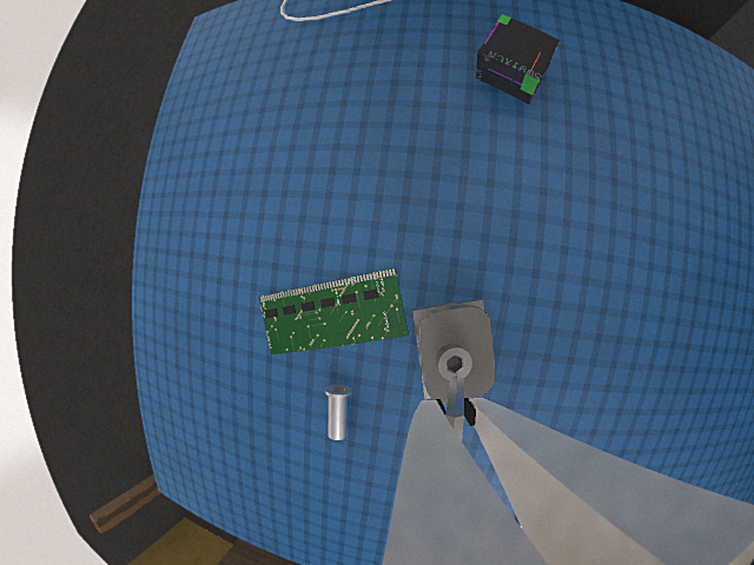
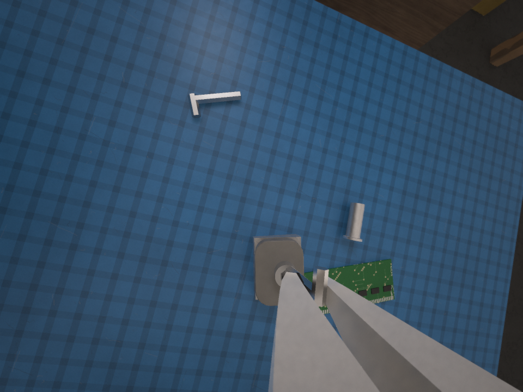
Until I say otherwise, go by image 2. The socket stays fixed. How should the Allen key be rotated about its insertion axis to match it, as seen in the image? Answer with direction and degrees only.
counterclockwise 8 degrees
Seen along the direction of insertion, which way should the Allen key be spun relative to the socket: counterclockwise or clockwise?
It should be spun counterclockwise.
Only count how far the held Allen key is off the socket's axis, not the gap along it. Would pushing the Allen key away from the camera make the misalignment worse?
No
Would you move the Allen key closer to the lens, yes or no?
No
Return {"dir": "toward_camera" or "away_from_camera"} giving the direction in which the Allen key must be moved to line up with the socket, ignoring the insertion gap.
{"dir": "away_from_camera"}
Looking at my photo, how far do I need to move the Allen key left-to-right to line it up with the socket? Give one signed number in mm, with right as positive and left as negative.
-3.5 mm
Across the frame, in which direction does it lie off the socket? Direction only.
right
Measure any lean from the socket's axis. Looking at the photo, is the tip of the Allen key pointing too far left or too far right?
It's pointing too far left.
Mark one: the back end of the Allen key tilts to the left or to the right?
right
